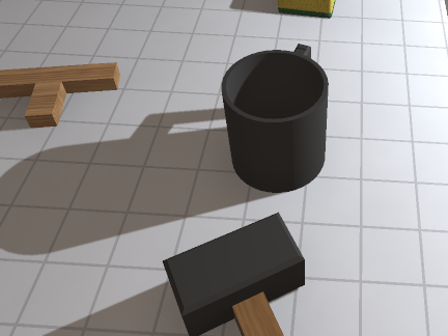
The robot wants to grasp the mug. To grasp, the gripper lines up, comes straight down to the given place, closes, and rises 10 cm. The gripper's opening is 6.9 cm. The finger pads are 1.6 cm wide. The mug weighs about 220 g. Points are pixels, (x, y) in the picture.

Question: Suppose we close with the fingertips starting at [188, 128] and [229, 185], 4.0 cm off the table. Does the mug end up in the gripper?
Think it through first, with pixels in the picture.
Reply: Way in: clear.
Between the pads: nothing. They close 1.4 cm to the side of it.
Answer: No
